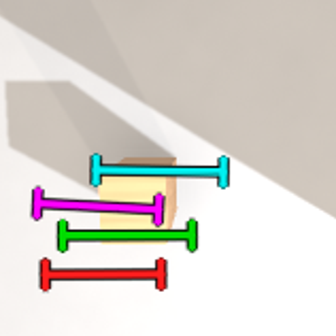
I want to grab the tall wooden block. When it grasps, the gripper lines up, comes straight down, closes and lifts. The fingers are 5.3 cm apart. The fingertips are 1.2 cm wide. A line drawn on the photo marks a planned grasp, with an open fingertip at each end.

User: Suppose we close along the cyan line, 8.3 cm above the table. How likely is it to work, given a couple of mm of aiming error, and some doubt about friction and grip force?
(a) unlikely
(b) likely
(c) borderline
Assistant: b
